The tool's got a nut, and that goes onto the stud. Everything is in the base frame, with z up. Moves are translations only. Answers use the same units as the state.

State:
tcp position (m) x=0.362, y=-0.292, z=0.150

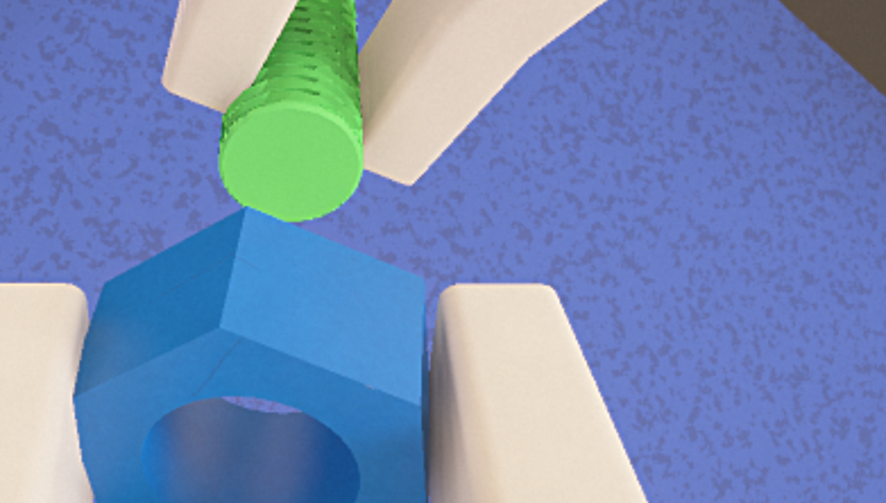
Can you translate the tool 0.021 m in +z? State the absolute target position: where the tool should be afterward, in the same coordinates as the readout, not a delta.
x=0.362, y=-0.292, z=0.171
